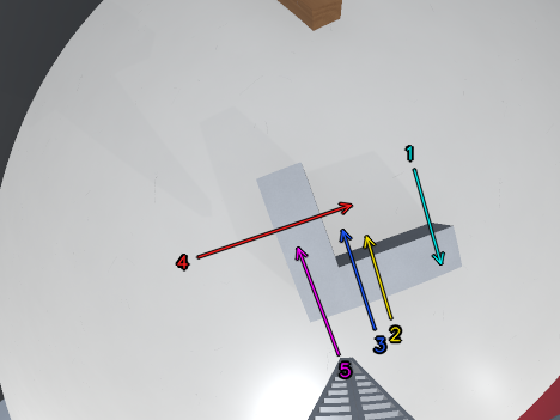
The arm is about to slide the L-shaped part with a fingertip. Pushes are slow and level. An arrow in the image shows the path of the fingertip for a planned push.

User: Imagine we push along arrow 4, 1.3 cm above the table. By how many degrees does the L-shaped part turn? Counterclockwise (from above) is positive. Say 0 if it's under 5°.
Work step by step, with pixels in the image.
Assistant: The push goes from (198, 257) to (350, 205).
In the image, it goes mostly right.
The center of mass is at (349, 250).
The push's line passes above the center of mass.
Pushing right, above the center of mass, turns it clockwise.
Answer: -35
